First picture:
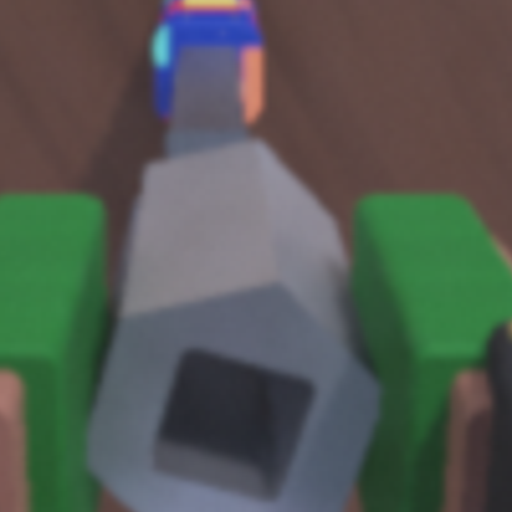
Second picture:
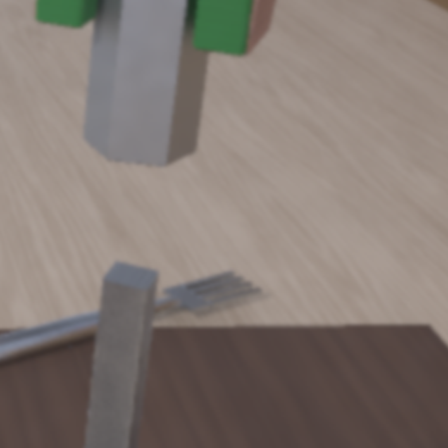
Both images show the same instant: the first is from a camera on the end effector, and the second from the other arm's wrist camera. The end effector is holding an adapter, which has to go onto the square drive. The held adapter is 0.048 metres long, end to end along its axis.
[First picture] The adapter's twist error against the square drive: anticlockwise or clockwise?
The twist error is clockwise.
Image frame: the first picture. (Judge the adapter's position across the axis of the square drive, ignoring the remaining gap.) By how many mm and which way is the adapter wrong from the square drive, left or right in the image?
1.7 mm right
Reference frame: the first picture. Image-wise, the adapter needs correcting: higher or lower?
Higher
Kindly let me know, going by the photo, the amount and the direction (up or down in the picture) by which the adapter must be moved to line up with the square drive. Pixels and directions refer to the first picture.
Up, 1.4 mm
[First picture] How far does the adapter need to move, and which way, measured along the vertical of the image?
1.4 mm toward the top
